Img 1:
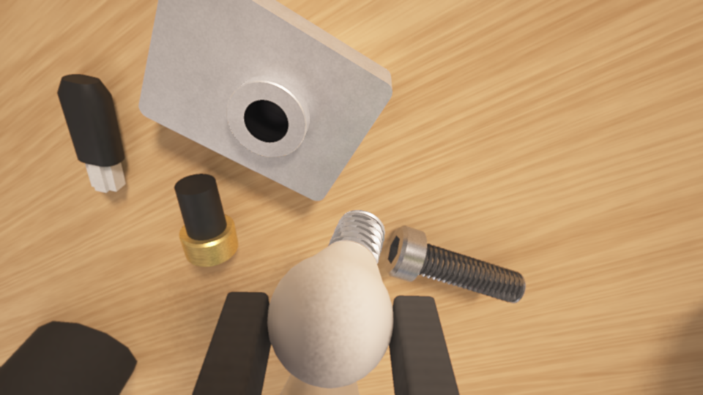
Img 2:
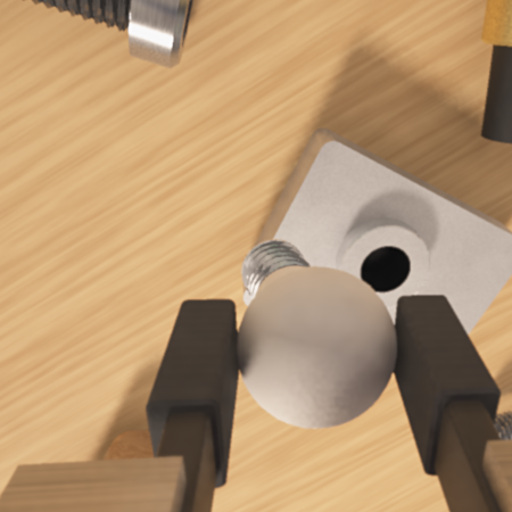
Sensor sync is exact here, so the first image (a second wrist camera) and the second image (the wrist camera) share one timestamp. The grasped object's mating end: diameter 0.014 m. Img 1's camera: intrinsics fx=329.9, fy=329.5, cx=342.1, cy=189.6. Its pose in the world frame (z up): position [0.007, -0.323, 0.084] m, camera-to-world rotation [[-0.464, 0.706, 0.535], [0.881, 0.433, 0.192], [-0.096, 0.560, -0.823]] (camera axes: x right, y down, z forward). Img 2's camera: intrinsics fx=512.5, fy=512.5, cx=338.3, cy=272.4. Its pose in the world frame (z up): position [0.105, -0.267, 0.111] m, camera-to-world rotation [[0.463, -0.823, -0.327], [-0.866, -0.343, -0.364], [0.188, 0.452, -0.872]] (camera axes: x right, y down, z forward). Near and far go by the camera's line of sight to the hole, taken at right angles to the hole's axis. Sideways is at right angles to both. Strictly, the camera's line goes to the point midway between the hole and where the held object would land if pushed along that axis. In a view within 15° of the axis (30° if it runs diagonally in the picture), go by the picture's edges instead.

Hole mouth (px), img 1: (266, 122)
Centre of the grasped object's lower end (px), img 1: (362, 228)
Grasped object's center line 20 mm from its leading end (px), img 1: (343, 280)
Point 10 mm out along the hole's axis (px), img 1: (257, 134)
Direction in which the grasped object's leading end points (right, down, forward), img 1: [0.27, -0.53, 0.80]
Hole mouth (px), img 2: (385, 269)
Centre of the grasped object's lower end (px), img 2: (272, 267)
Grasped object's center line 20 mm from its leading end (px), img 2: (299, 314)
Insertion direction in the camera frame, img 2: [-0.19, -0.45, 0.87]
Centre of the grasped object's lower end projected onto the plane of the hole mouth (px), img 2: (263, 217)
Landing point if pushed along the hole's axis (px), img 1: (365, 174)
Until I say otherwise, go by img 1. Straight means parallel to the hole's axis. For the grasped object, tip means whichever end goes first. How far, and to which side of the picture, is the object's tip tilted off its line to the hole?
10° to the right
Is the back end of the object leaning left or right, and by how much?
Left, 10°
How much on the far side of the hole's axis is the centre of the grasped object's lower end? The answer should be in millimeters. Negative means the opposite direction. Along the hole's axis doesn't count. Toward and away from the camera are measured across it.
6
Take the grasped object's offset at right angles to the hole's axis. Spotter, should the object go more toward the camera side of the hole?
Yes
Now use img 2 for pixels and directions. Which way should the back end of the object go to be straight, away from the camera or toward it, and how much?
Toward the camera, 4 degrees.
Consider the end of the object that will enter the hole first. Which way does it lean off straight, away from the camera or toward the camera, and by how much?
Toward the camera, 4°
